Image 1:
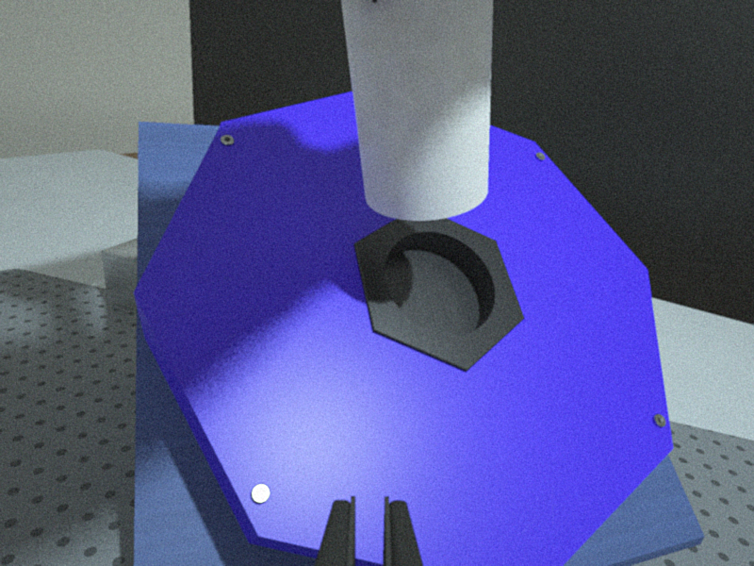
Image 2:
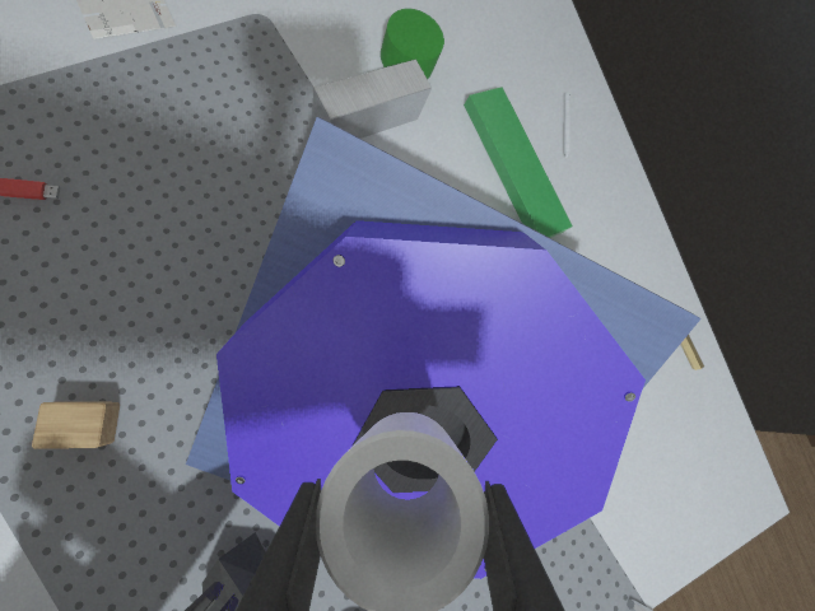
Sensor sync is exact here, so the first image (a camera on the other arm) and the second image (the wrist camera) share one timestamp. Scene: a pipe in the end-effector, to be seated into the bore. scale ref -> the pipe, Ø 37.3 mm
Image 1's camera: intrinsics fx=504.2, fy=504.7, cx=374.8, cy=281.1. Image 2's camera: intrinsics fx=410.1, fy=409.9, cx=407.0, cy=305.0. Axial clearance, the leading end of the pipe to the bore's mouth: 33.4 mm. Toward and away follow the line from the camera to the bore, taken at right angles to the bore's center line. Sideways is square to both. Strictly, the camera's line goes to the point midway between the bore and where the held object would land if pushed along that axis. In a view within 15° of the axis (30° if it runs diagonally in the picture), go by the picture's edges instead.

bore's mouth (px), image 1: [441, 280]
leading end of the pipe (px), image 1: [425, 191]
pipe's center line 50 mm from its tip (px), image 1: [417, 9]
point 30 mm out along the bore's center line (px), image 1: [478, 233]
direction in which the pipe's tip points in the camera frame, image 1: [0.10, 0.81, 0.57]
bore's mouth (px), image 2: [424, 444]
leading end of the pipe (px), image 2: [407, 463]
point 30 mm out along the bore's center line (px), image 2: [427, 495]
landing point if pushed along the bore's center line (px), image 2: [407, 409]
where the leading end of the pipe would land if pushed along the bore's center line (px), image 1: [392, 249]

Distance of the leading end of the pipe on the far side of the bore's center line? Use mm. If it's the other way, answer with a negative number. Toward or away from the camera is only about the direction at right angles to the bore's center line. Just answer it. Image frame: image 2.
-19.6

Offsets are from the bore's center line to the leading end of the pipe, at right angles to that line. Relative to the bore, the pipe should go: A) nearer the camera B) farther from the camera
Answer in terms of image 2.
B

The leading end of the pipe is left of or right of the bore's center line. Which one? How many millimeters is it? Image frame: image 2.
left, 7.5 mm

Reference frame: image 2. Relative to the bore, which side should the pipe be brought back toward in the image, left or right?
Right

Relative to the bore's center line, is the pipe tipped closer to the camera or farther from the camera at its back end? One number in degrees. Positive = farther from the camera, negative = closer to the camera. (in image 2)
-33

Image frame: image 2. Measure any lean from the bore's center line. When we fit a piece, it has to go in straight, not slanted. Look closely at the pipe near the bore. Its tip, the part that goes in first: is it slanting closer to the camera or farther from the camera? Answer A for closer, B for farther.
B
